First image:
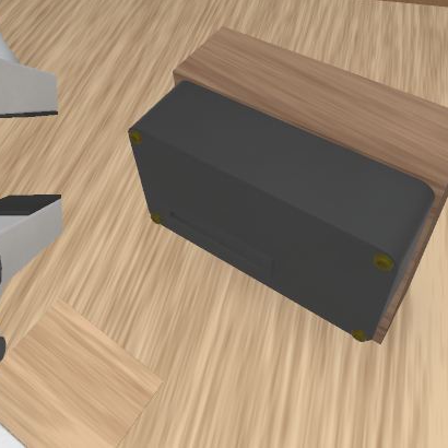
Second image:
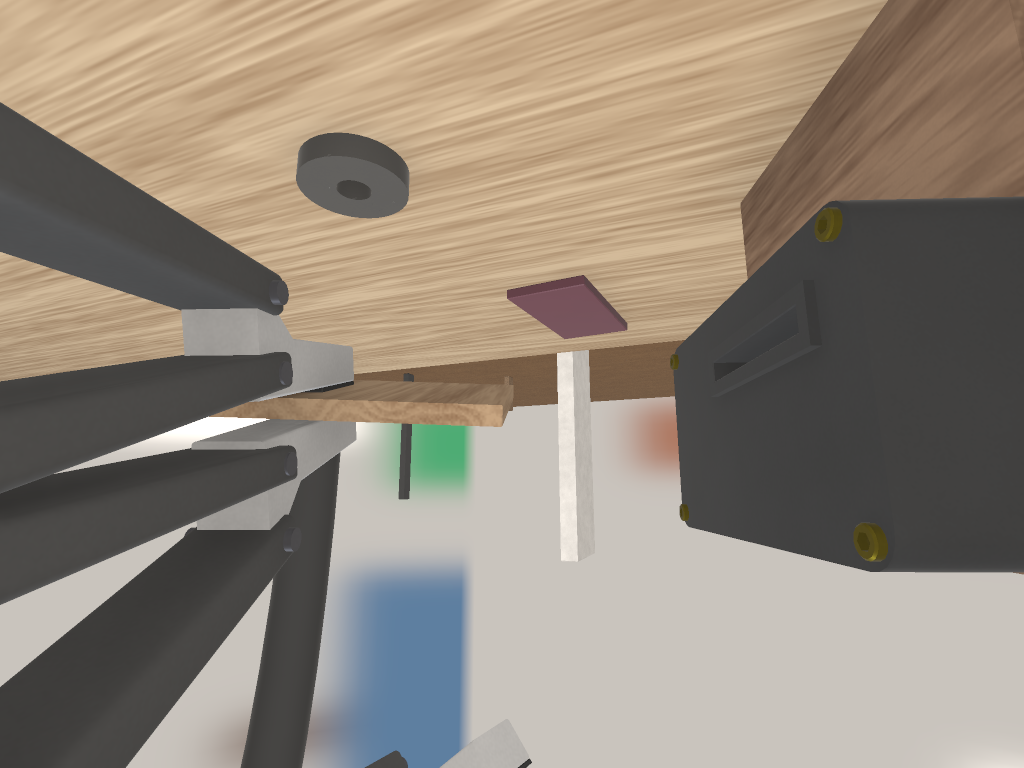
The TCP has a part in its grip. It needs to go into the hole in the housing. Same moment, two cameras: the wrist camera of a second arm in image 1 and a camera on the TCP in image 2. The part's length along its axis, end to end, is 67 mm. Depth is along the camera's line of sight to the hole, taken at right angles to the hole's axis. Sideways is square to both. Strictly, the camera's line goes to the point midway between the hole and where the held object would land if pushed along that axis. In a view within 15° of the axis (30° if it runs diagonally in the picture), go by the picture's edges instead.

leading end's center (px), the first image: (110, 339)
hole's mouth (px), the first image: (214, 239)
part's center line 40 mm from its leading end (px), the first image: (33, 435)
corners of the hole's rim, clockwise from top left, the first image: (169, 210), (262, 263), (262, 270), (171, 218)
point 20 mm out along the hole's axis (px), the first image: (188, 271)
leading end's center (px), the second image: (509, 402)
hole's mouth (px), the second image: (747, 350)
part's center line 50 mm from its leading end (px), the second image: (325, 396)
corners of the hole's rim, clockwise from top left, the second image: (712, 362), (794, 305), (798, 332), (714, 381)
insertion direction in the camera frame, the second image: [1.00, -0.01, -0.03]
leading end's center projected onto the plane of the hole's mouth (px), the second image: (755, 400)
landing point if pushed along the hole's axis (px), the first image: (208, 220)
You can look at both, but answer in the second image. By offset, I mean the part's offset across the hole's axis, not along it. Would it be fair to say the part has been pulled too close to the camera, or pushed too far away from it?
pulled
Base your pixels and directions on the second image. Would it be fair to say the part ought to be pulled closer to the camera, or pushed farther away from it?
pushed
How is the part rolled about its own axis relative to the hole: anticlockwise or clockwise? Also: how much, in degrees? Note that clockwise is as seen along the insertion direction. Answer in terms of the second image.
clockwise, 16°
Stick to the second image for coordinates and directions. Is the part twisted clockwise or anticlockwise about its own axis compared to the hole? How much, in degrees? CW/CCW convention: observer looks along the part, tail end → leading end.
clockwise, 16°
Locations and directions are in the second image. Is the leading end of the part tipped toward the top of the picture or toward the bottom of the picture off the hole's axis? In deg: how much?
down, 2°
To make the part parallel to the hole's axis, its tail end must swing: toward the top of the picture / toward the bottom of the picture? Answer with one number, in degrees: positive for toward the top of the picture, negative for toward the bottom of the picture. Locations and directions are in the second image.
-2
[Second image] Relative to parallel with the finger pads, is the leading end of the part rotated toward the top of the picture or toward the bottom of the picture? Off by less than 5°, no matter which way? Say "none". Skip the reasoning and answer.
none
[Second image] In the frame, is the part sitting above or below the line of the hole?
Below
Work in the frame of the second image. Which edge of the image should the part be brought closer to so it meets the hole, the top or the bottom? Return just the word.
top
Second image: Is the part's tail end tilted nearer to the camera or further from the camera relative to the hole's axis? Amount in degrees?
0°
